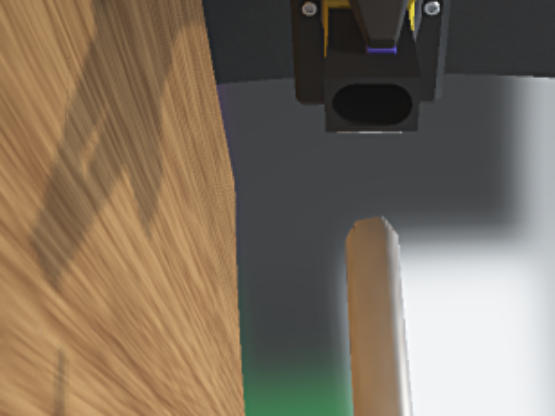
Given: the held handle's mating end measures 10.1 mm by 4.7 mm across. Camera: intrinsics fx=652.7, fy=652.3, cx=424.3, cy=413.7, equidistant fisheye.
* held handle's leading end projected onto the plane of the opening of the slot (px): (369, 195)
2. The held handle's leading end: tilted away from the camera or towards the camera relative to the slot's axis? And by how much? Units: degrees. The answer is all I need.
towards, 18°
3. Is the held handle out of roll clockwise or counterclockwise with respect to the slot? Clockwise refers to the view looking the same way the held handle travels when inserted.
counterclockwise
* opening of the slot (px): (372, 105)
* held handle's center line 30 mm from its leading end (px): (380, 370)
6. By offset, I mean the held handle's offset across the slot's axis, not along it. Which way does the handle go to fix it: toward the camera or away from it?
Toward the camera, 20.6 mm.
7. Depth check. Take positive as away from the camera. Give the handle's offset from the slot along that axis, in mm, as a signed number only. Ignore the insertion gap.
+20.6
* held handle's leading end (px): (370, 222)
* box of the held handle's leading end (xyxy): [354, 216, 385, 227]
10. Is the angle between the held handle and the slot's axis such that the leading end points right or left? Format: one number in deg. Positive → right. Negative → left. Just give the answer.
-1
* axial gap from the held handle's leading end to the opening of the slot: 8.6 mm
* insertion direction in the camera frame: [-0.08, -0.83, 0.55]
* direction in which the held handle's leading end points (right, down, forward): [-0.09, -0.96, 0.27]
